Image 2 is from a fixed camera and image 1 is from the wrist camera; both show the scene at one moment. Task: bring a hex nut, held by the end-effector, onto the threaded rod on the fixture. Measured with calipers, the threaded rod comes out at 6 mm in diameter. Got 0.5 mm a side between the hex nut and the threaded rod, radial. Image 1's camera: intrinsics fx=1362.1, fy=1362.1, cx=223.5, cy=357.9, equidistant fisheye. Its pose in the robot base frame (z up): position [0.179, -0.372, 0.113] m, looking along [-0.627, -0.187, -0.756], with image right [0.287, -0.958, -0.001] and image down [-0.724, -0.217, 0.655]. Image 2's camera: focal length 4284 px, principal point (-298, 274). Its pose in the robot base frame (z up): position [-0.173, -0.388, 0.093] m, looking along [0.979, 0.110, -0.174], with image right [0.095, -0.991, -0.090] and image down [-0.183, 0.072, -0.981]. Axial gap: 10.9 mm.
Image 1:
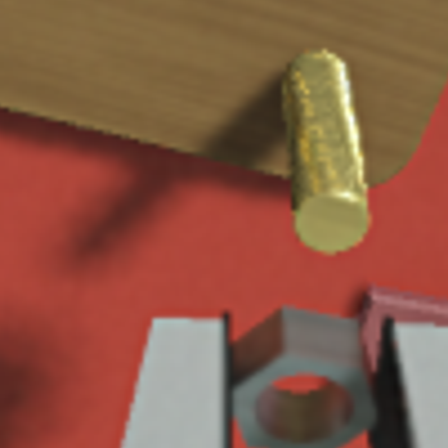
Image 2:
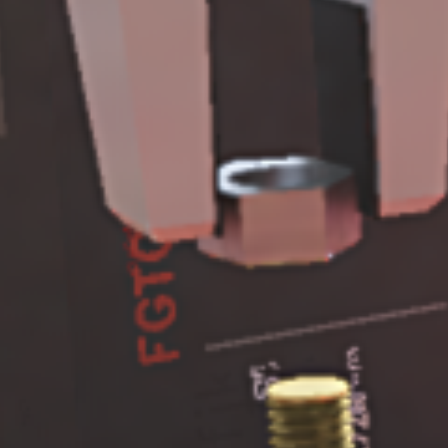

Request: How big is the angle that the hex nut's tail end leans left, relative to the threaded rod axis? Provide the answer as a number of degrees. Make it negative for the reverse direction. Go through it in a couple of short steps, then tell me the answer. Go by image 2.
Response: Leading end at (280, 248)
10 mm back along its center line: (272, 106)
If it were straight, that would be at (270, 104)
The difference has a component of 2.3 px right
At about 14.78 px/mm, that's 2.3 / 14.78 = 0.2 mm
Its tail end leans asin(0.2 / 10) = 1° that way, so its leading end points left
=> -1
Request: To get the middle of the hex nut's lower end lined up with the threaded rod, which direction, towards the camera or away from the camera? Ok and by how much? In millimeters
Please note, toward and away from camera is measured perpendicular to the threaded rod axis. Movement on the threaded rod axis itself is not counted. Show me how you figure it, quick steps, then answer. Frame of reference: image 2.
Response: Image 2: leading end at (280, 248), threaded rod at (307, 387)
Image 1: leading end at (301, 357), threaded rod at (331, 223)
Let g be the gap along the axis, d the offset away from image 2's camera, and s the offset to the right in image 2
s ≈ -1.2 mm
In image 2 it looks 9.6 mm out along the axis: 0.98 g + 0.21 d = 9.6
In image 1 it looks 9.3 mm out along the axis: 0.58 g - 0.73 d + 0.36 s = 9.3
Solving: g = 10.8 mm, d = -4.7 mm
=> 4.7 mm away
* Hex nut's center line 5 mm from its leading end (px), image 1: (303, 408)
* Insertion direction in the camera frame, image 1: [0.00, -0.65, 0.76]
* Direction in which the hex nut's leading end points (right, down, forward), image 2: [0.08, 0.97, 0.24]
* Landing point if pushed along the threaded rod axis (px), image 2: (290, 402)
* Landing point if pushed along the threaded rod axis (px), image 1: (295, 266)
